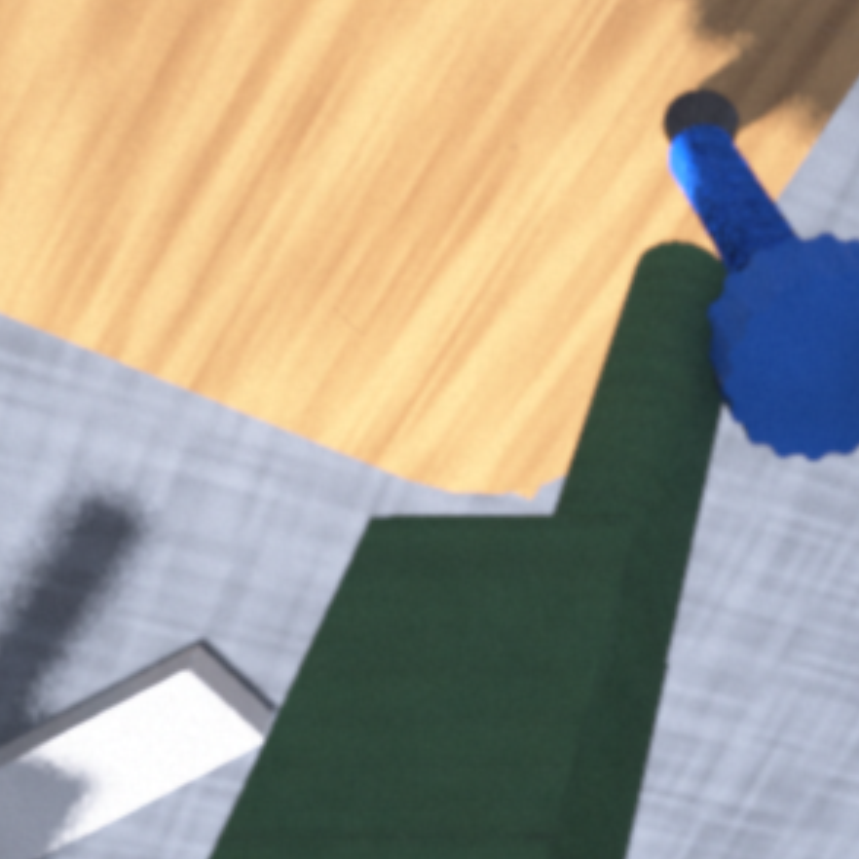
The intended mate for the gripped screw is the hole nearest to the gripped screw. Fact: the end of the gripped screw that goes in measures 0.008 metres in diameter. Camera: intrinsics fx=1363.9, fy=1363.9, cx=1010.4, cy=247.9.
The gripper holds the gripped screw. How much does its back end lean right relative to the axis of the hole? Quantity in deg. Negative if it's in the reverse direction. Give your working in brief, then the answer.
Tip at (701, 154)
30 mm back along its center line: (773, 271)
If it were straight, that would be at (701, 268)
The difference has a component of 72.4 px right
At about 10.54 px/mm, that's 72.4 / 10.54 = 6.9 mm
Its back end leans asin(6.9 / 30) = 13° that way, so its tip points left
=> 13
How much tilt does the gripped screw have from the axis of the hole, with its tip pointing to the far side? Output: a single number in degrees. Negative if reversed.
-2
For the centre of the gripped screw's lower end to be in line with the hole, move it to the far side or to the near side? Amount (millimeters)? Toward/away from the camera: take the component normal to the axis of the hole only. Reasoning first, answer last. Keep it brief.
Tip at (701, 154), hole at (701, 124)
Gap along the axis ≈ 7.4 mm
Pushed straight in, it lands at (701, 132)
Its miss has a component of 7.6 px to the far side
Scale that way ≈ 7.86 px/mm
Offset = 7.6 / 7.86 = 1.0 mm
=> Near side, 1.0 mm
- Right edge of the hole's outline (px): (740, 125)
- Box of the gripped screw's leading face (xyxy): [668, 123, 734, 185]
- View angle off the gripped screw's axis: 26°
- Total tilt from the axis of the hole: 13°
